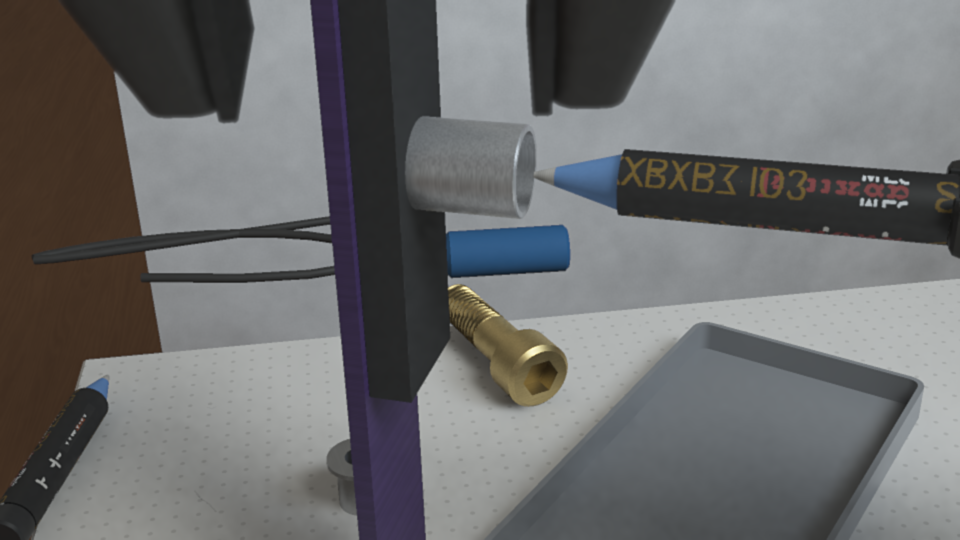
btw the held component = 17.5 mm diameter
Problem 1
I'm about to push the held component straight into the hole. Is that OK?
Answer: Yes. It's lined up and straight, so guide it straight in.
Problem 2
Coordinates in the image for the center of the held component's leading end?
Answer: [534, 174]
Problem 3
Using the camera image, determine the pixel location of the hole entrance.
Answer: [526, 171]
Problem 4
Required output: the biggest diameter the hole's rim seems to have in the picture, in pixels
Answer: 82 px
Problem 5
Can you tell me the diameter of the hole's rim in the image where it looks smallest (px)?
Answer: 18 px
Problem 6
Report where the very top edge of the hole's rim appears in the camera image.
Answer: [529, 131]
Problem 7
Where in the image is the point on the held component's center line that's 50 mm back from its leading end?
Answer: [725, 191]
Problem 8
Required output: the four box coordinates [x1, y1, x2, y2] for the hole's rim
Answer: [515, 131, 535, 212]
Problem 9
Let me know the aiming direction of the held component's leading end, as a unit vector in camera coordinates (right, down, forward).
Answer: [-0.96, -0.10, 0.26]
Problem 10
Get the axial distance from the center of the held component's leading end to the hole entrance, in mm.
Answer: 3 mm
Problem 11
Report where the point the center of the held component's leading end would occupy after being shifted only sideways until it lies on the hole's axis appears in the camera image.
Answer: [535, 172]
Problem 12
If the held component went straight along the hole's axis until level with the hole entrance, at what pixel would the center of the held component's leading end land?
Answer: [524, 174]
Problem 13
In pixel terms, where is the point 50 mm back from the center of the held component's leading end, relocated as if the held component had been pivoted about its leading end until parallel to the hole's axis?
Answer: [724, 190]
